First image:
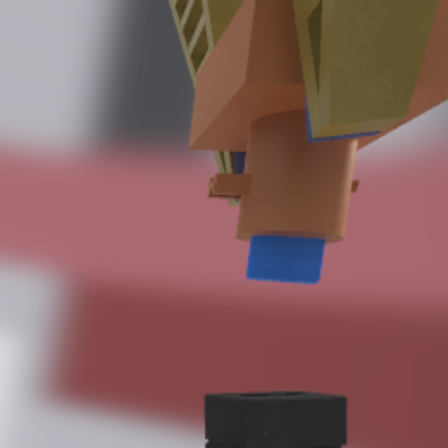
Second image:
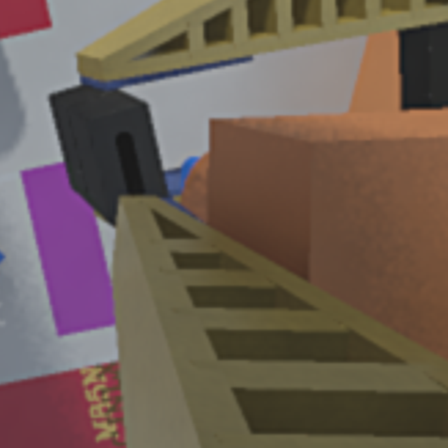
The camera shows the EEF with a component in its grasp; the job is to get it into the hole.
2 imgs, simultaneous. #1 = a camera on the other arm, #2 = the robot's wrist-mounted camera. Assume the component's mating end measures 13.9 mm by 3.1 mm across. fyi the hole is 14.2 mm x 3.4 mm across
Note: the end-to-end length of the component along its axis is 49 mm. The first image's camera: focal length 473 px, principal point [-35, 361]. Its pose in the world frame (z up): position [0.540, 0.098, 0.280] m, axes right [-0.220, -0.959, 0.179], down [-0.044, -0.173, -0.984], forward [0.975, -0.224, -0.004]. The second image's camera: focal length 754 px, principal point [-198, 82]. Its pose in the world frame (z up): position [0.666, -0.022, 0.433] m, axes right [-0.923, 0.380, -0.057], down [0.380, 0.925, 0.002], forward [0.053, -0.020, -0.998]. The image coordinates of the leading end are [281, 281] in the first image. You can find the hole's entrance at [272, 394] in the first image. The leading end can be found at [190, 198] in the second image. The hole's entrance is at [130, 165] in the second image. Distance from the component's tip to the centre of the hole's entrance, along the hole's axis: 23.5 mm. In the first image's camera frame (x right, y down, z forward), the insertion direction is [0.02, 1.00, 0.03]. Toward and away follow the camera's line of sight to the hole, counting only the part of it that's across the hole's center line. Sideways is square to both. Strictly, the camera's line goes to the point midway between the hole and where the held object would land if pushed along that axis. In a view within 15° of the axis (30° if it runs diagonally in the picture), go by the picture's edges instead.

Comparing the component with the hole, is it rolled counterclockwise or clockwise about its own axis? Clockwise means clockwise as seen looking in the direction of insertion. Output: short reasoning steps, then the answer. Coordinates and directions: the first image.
Across its leading end, its midline runs from [248, 278] to [315, 283]
Matched to the hole, that would run from [253, 277] to [309, 284]
So it's rolled about 15° clockwise
So: clockwise
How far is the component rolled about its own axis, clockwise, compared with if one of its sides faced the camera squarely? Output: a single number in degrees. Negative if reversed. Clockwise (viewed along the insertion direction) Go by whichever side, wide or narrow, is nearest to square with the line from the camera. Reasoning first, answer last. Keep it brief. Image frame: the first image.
Across its leading end, its midline runs from [248, 278] to [315, 283]
Square to the camera, that would run from [245, 280] to [320, 281]
So it's rolled about 25° counterclockwise
So: -25
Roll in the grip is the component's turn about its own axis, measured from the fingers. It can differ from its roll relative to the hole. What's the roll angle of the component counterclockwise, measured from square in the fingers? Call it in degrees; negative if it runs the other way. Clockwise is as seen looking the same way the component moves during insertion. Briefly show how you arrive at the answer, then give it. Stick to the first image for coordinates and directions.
Across its leading end, its midline runs from [248, 278] to [315, 283]
Square in the fingers, that would run from [247, 279] to [317, 283]
So it's rolled about 3° counterclockwise
So: +3
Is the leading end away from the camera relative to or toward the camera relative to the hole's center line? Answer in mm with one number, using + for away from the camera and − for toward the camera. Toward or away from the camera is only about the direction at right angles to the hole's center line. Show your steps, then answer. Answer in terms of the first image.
The first image: leading end at [281, 281], hole at [272, 394]
The second image: leading end at [190, 198], hole at [130, 165]
Let g be the gap along the axis, d the offset away from the first image's camera, and s the offset to the right in the first image
s ≈ 1.6 mm
In the first image it looks 23.5 mm out along the axis: 1.0 g + 0.09 d = 23.5
In the second image it looks 10.1 mm out along the axis: 0.48 g - 0.86 d - 0.17 s = 10.1
Solving: g = 23.4 mm, d = 1.0 mm
So: +1.0
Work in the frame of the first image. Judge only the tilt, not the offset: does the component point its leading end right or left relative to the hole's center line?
left
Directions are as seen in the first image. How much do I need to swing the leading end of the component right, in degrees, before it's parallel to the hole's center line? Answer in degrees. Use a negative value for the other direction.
+6
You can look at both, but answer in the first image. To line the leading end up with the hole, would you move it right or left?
left
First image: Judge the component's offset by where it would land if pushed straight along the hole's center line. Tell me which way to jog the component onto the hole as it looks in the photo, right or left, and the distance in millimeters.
Left, 1.6 millimeters
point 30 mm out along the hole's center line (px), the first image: [272, 249]
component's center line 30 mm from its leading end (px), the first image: [302, 132]
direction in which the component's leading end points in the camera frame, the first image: [-0.09, 0.99, 0.07]
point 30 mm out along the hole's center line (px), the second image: [214, 224]
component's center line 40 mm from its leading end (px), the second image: [388, 283]
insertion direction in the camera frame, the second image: [0.00, -0.19, 0.98]
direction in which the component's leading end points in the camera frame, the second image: [-0.02, -0.08, 1.00]
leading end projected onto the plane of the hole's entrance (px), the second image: [128, 156]
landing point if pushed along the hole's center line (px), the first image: [281, 394]
